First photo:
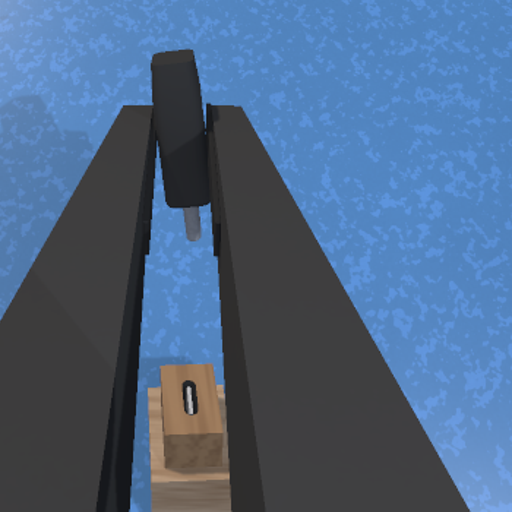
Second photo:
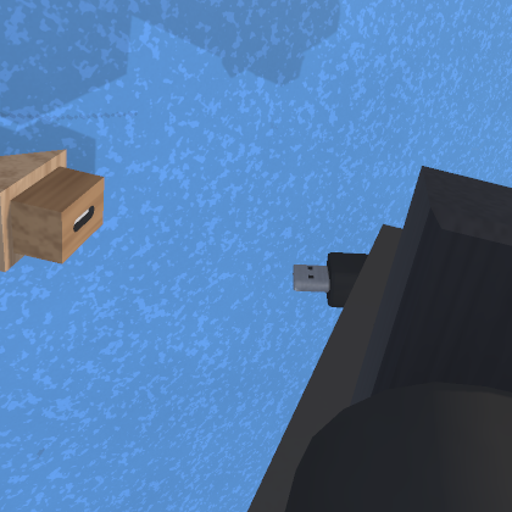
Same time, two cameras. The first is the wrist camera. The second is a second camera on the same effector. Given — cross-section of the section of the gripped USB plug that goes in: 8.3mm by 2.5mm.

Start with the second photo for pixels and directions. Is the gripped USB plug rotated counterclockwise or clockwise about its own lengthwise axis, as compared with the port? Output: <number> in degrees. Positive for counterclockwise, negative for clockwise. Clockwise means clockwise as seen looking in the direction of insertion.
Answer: -5
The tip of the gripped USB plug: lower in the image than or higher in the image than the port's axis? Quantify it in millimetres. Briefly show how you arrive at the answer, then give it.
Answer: Tip at (293, 277), port at (84, 218)
Gap along the axis ≈ 43.7 mm
Pushed straight in, it lands at (76, 226)
Its miss has a component of 9.1 px down in the image
Scale that way ≈ 5.06 px/mm
Offset = 9.1 / 5.06 = 1.8 mm
So: lower, 1.8 mm
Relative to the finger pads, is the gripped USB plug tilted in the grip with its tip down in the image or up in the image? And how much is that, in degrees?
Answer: down, 7°
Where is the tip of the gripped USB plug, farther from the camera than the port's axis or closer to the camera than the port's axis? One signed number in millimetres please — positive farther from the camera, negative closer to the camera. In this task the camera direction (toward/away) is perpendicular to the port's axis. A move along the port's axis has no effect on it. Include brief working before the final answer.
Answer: The second photo: tip at (293, 277), port at (84, 218)
The first photo: tip at (193, 230), port at (190, 397)
Let g be the gap along the axis, d the offset away from the second photo's camera, and s the offset downward in the second photo
s ≈ 1.8 mm
In the second photo it looks 39.5 mm out along the axis: 0.93 g + 0.37 d = 39.5
In the first photo it looks 0.4 mm across the axis (right is positive): 0.46 d + 0.89 s = 0.4
Solving: g = 43.5 mm, d = -2.6 mm
So: -2.6
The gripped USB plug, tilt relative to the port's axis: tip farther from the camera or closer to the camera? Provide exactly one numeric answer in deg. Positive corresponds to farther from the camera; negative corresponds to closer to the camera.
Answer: -5
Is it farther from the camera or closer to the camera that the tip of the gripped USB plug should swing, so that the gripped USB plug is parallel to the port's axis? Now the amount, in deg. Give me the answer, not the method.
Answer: farther, 5°
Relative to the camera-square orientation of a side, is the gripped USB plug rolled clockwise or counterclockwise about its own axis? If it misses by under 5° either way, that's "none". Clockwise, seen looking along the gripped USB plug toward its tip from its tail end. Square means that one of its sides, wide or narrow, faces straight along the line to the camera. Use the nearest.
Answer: counterclockwise
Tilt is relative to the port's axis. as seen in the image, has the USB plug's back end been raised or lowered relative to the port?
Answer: it's been raised.
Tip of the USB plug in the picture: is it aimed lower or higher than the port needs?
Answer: lower
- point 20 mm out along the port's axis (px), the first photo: (190, 321)
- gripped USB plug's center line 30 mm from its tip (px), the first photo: (173, 66)
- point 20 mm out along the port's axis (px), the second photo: (182, 241)
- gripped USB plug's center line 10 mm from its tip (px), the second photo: (342, 279)
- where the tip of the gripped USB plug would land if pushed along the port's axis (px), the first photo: (191, 410)
